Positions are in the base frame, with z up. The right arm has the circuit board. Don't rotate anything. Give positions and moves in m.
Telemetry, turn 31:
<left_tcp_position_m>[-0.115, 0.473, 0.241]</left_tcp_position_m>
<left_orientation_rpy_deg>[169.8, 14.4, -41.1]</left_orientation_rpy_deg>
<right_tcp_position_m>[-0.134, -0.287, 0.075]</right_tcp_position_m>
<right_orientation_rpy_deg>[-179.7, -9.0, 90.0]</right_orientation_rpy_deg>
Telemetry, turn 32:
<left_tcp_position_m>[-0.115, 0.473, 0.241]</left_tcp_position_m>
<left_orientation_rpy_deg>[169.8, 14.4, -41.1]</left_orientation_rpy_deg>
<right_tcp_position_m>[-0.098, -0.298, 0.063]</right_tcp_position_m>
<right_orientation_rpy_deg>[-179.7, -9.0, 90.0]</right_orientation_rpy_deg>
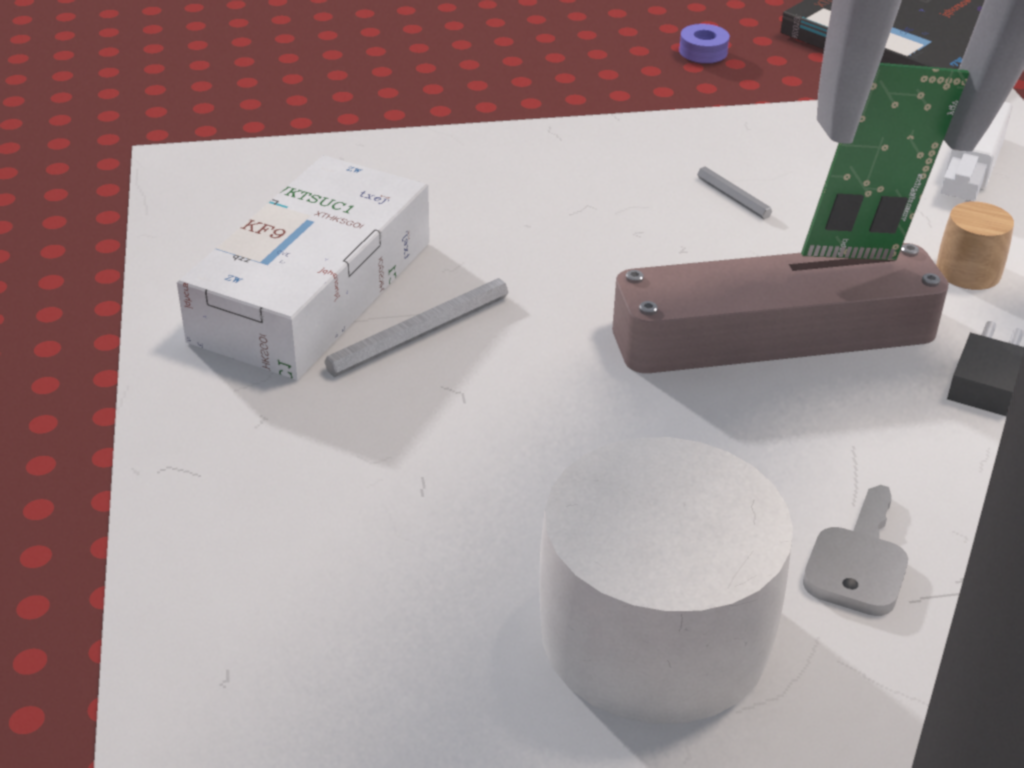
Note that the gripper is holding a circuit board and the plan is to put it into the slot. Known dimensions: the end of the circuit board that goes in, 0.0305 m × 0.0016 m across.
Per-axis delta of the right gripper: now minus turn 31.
[0.036, -0.011, -0.012]

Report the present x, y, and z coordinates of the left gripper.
[-0.115, 0.473, 0.241]

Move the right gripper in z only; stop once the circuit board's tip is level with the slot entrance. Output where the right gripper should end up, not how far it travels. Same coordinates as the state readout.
[-0.098, -0.298, 0.059]
